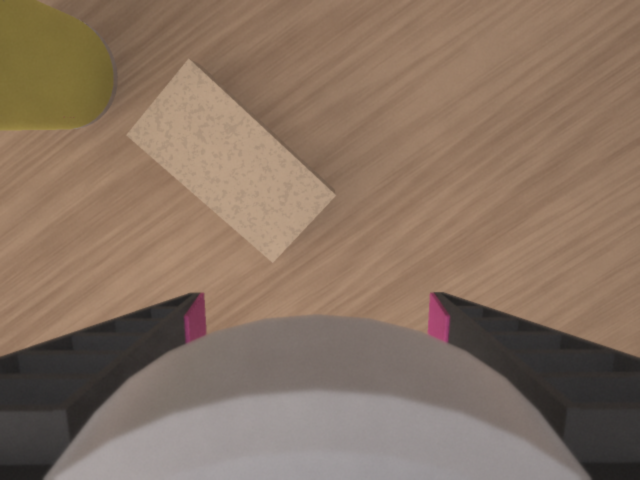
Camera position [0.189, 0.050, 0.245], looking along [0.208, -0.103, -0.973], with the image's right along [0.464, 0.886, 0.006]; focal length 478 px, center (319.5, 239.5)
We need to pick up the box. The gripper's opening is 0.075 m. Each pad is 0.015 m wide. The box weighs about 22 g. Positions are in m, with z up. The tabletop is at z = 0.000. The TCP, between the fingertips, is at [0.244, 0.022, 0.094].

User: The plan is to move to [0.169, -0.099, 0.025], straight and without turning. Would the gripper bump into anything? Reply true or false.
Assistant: false
